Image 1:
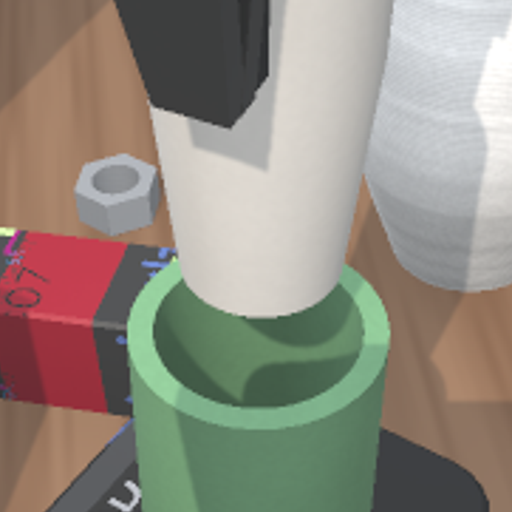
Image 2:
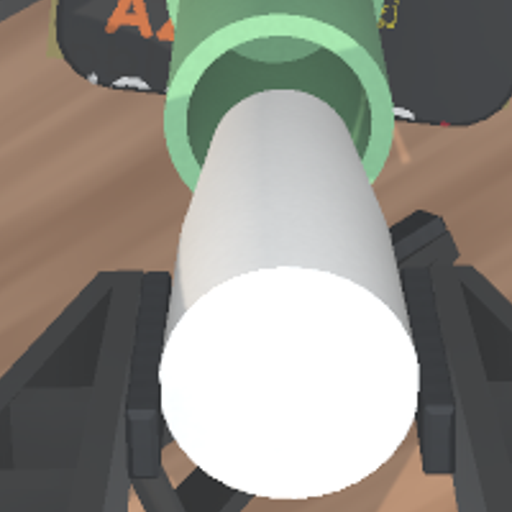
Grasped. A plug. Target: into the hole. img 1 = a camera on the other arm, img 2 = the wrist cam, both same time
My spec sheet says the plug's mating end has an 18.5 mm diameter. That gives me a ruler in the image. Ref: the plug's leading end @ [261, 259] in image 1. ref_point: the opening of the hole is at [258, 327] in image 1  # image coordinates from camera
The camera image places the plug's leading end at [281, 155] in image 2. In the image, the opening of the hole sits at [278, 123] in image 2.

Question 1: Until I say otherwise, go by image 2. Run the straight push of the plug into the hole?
Yes. It's lined up and straight, so push it straight in.
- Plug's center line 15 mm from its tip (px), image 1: [263, 117]
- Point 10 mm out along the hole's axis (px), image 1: [259, 245]
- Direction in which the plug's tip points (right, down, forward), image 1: [-0.03, 0.71, 0.70]
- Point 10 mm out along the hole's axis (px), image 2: [280, 161]
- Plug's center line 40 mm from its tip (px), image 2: [288, 359]
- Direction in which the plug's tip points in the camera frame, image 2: [0.02, -0.31, 0.95]
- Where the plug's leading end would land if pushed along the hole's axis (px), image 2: [280, 124]
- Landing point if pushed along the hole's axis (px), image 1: [260, 326]
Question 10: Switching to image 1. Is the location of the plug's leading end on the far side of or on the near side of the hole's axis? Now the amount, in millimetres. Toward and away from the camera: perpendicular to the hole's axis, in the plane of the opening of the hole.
Far side, 0.1 mm
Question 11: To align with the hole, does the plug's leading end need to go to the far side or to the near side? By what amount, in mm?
Near side, 0.1 mm
